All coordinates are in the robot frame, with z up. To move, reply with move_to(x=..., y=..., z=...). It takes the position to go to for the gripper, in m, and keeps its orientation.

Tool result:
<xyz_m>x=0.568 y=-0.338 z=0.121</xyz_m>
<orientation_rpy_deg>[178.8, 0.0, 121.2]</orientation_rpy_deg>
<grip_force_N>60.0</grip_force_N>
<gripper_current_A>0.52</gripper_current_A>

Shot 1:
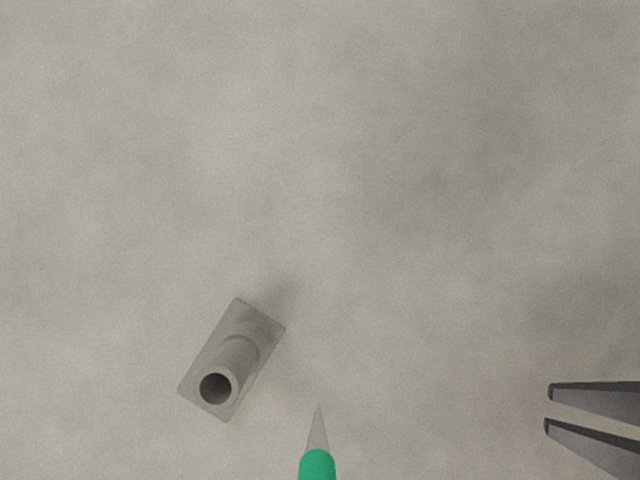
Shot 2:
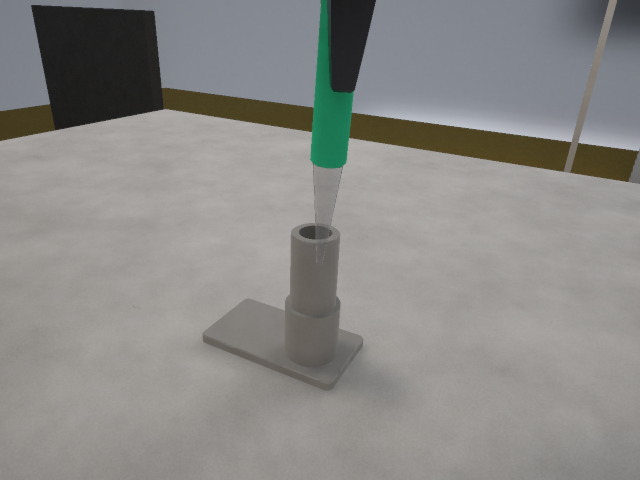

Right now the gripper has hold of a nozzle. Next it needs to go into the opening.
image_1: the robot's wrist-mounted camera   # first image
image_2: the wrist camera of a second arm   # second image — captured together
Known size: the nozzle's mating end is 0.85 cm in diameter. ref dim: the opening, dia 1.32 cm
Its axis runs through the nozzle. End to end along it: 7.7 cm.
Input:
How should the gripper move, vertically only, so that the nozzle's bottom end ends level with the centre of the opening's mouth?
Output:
move_to(x=0.568, y=-0.338, z=0.113)
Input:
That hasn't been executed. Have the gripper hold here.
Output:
move_to(x=0.568, y=-0.338, z=0.121)
